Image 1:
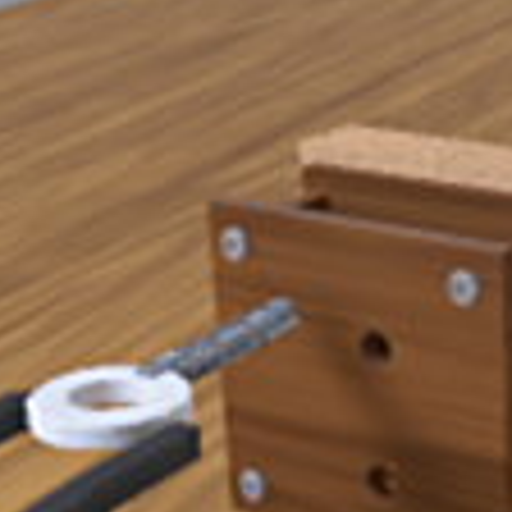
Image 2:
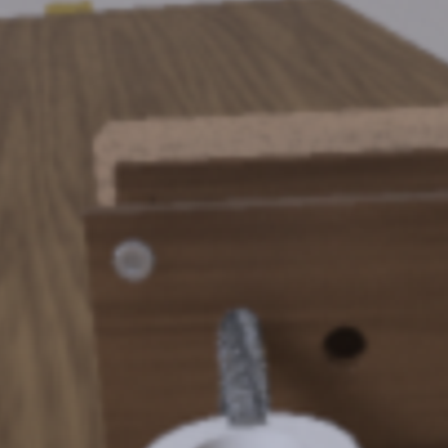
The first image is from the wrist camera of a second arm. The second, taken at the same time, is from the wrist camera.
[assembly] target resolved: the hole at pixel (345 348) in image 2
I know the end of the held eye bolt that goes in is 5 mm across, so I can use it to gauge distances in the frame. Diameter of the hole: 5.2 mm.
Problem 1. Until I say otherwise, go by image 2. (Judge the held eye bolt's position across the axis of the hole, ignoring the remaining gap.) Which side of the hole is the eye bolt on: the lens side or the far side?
the lens side
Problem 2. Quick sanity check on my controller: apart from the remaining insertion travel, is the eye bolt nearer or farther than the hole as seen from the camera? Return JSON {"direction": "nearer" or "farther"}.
{"direction": "nearer"}
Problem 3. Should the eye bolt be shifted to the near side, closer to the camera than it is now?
No
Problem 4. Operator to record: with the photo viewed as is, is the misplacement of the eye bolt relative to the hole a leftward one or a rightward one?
Leftward
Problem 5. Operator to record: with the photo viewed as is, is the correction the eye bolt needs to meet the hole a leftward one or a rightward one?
Rightward
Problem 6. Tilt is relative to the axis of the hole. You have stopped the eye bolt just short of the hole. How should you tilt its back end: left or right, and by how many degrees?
Left, 5°
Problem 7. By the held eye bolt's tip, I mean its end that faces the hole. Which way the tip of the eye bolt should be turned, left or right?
It should be turned to the right.
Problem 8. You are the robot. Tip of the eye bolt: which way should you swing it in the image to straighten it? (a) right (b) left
a
